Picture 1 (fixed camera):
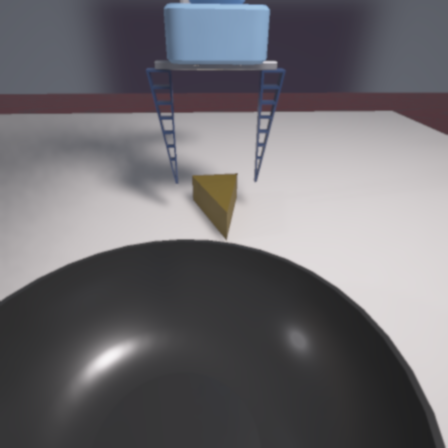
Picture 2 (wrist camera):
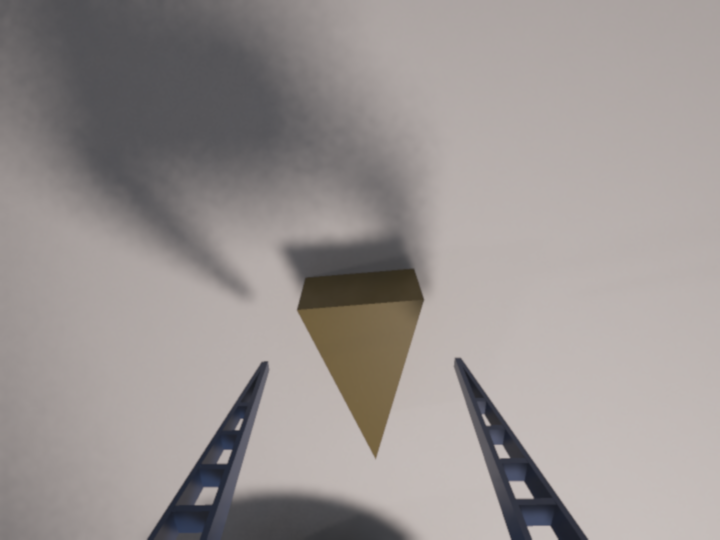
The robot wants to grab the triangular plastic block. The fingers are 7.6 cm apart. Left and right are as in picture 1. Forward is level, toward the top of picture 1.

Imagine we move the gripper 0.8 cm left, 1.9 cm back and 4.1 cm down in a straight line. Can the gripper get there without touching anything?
No.
